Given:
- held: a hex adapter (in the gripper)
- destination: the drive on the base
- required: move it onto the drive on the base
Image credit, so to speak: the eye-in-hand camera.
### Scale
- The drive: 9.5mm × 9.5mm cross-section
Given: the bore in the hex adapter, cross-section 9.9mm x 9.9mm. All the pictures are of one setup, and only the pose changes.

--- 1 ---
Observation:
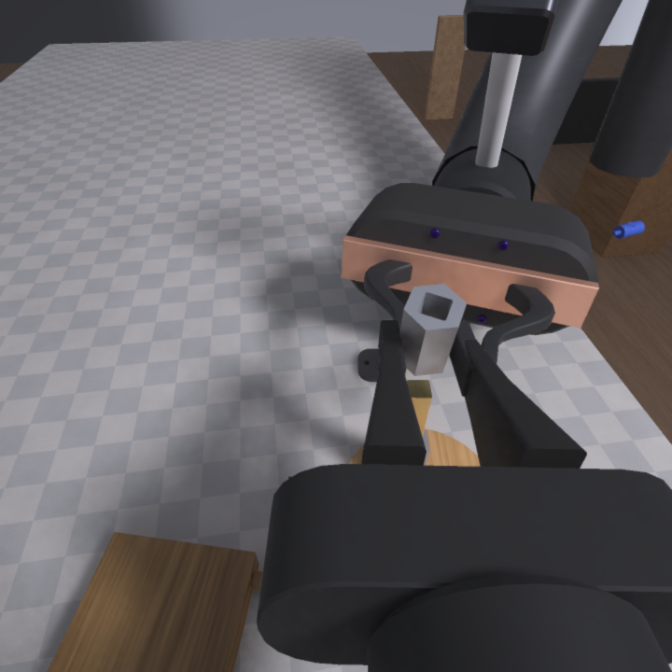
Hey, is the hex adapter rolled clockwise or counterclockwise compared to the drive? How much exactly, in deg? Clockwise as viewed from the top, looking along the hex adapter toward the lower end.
clockwise, 23 degrees
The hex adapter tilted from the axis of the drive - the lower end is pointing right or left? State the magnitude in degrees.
left, 2 degrees
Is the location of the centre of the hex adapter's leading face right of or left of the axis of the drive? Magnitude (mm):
left, 1.3 mm
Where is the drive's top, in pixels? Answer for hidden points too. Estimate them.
(419, 388)
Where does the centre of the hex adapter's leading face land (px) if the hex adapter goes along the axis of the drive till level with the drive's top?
(417, 380)
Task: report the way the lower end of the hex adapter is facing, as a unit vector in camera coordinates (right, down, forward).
[0.02, 0.57, 0.82]

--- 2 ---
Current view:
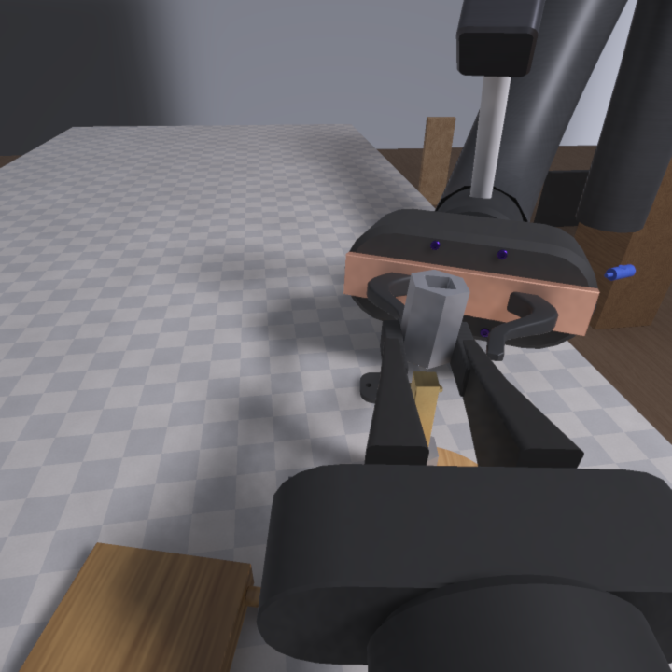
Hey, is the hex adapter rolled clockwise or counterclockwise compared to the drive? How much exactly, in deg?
0 degrees
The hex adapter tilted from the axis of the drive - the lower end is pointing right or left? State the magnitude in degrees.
left, 4 degrees
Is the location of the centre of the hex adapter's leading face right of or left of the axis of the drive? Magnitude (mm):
left, 2.8 mm
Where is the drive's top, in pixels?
(426, 379)
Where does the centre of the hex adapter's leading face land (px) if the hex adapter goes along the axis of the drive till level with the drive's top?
(419, 376)
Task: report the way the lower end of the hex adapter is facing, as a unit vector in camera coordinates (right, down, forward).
[-0.10, 0.84, 0.53]

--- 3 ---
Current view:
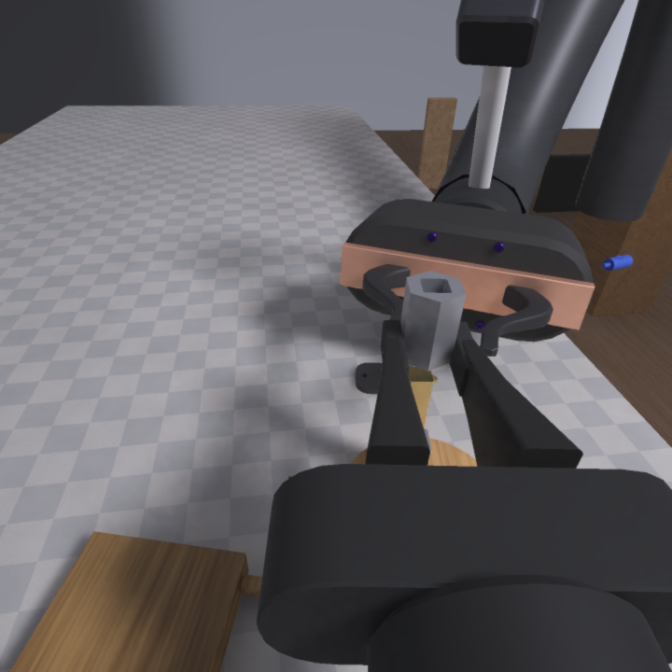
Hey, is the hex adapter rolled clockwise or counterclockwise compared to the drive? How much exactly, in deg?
0 degrees
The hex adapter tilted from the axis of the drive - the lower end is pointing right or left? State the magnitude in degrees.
0 degrees
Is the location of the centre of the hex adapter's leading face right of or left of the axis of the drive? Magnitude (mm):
0.0 mm
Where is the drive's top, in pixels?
(420, 373)
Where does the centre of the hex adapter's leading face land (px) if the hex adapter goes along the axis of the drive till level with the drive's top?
(420, 373)
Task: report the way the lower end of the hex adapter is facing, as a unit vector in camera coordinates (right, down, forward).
[-0.02, 0.81, 0.59]

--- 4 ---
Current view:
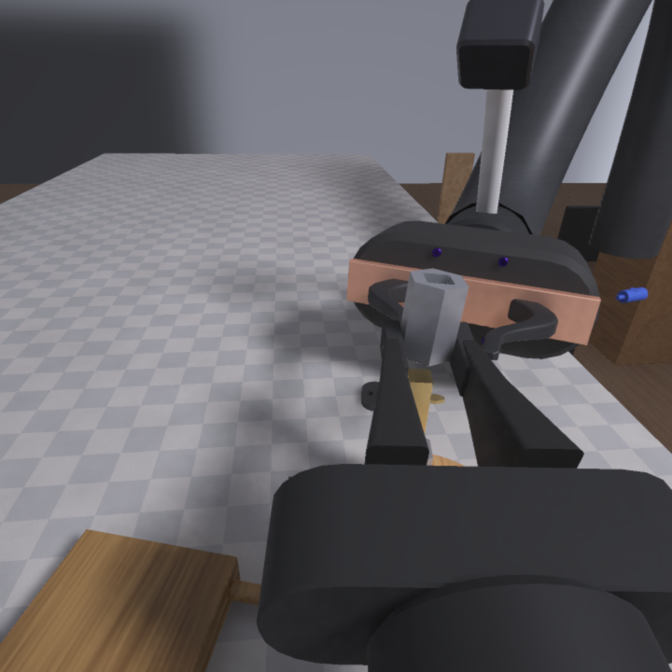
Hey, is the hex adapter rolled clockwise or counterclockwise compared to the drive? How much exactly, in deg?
counterclockwise, 3 degrees
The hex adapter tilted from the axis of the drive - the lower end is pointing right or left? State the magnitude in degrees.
left, 3 degrees
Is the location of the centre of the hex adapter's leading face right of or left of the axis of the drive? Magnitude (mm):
right, 0.1 mm
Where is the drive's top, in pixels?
(419, 375)
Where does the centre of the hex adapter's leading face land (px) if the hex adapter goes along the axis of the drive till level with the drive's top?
(420, 375)
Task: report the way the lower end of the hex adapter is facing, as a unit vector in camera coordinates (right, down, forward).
[-0.09, 0.88, 0.46]

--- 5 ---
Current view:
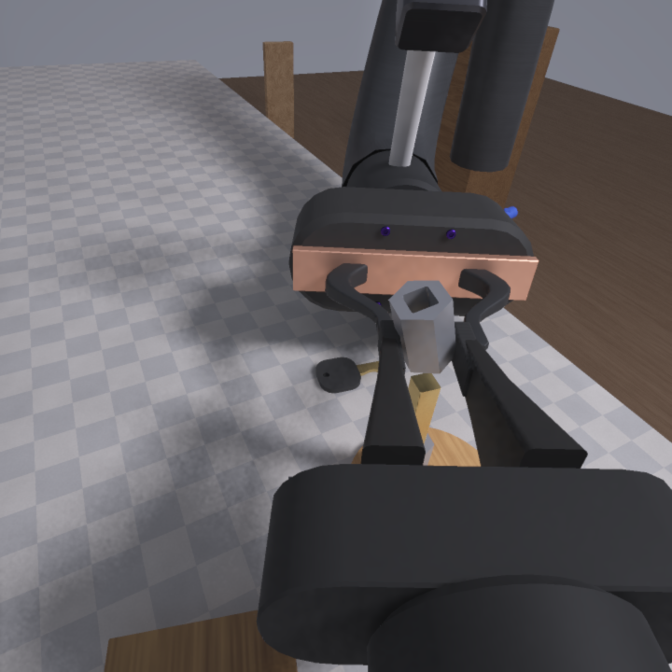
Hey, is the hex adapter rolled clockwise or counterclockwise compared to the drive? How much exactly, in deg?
clockwise, 3 degrees
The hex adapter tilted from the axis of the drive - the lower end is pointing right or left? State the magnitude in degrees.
right, 13 degrees
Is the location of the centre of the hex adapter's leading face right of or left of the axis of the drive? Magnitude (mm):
left, 2.0 mm
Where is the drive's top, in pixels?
(425, 382)
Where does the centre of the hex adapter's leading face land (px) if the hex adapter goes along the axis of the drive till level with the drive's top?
(422, 376)
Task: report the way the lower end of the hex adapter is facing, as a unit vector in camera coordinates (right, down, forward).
[0.23, 0.65, 0.72]

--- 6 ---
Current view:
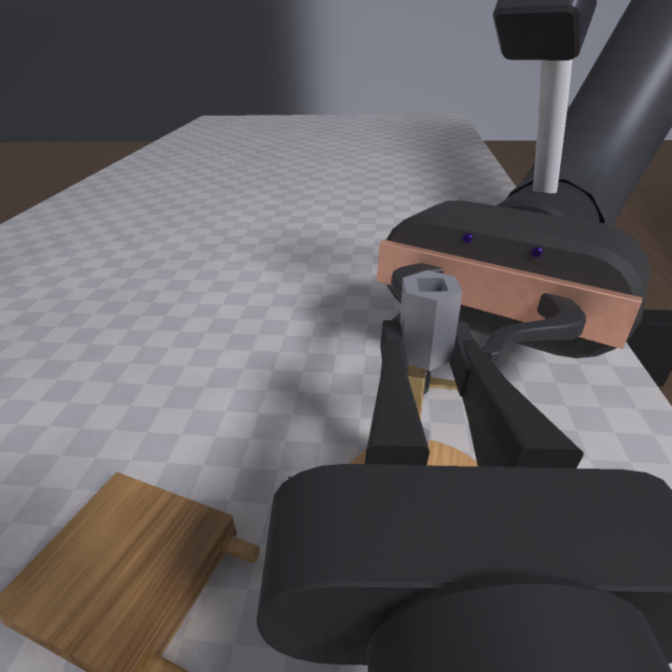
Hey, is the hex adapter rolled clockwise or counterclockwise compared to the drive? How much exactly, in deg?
counterclockwise, 14 degrees
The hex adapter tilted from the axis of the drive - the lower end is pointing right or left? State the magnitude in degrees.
0 degrees
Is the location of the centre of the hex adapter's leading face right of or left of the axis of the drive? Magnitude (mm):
right, 3.4 mm
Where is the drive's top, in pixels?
(413, 369)
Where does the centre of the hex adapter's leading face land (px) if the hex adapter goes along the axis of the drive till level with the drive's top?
(422, 369)
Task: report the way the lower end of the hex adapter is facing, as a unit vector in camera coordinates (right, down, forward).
[0.03, 0.82, 0.58]

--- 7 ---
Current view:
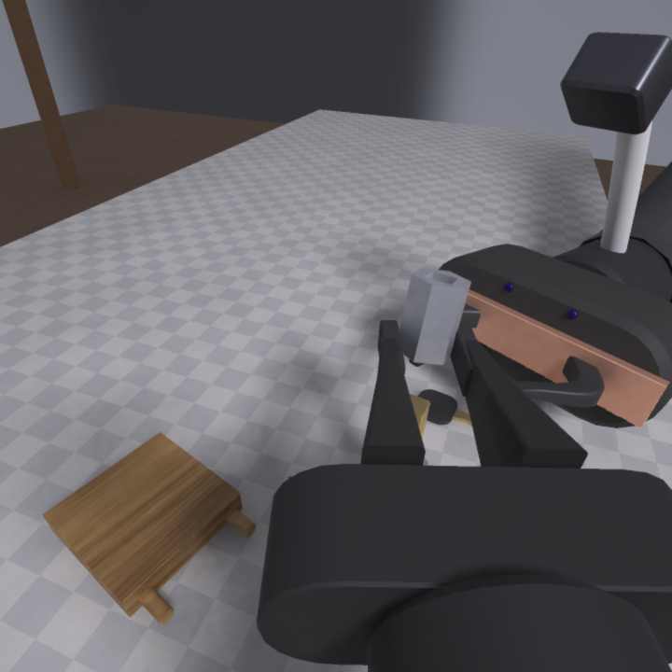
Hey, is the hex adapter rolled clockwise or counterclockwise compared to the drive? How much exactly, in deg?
0 degrees
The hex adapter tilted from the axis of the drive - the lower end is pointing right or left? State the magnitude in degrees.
left, 4 degrees
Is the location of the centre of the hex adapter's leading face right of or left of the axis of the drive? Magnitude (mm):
left, 1.1 mm
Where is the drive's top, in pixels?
(416, 404)
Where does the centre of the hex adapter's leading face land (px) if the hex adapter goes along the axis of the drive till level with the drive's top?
(412, 409)
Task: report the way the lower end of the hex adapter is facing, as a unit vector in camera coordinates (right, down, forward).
[-0.14, 0.89, 0.43]
